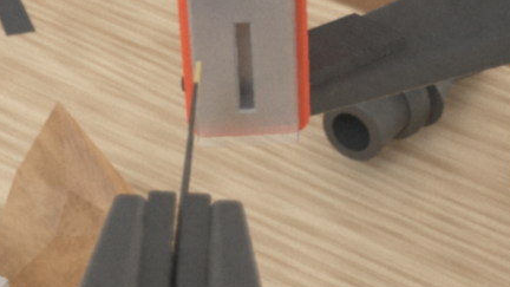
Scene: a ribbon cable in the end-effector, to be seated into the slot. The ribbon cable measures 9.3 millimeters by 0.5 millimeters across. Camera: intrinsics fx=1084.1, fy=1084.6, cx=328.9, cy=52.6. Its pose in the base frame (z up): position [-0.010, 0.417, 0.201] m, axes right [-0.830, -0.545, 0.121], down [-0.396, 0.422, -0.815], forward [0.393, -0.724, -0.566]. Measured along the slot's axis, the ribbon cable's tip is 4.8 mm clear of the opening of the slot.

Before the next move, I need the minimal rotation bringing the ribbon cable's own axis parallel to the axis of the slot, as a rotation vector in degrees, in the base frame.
[5, 3, 1]
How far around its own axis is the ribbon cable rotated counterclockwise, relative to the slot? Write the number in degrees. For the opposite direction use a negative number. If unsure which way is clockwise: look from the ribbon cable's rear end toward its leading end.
-8
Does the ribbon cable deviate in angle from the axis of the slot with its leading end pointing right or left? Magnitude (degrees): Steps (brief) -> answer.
Leading end at [195, 98]
20 mm back along its center line: [180, 219]
If it were straight, that would be at [185, 202]
The difference has a component of 4.5 px left
At about 11.19 px/mm, that's 4.5 / 11.19 = 0.4 mm
Its rear end leans asin(0.4 / 20) = 1° that way, so its leading end points right
=> 1° right
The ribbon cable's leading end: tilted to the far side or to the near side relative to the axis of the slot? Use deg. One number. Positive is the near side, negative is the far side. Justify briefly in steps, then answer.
If it were straight, the ribbon cable would be seen about 28° from end-on
It's seen about 34° from end-on
Its rear end leans 34 - 28 = 6° to the far side, so its leading end points to the near side
=> 6
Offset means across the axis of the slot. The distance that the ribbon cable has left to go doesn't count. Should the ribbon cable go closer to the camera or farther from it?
Closer
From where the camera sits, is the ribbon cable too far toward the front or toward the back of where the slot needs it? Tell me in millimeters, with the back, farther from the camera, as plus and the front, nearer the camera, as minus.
+1.5 mm
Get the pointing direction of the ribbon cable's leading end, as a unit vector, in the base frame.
[0.57, -0.82, -0.07]
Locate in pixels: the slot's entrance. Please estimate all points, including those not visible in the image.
[244, 68]
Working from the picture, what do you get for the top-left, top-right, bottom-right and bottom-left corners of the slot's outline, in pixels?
[234, 25], [250, 24], [254, 110], [239, 110]
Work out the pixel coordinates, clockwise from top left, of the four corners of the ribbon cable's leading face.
[196, 61], [201, 61], [195, 134], [190, 134]
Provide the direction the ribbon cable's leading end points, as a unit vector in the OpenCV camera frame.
[-0.04, -0.51, 0.86]
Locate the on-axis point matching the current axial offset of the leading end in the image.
[244, 88]
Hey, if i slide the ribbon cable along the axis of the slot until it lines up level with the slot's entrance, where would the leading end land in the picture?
[197, 78]
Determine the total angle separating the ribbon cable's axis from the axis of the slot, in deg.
6
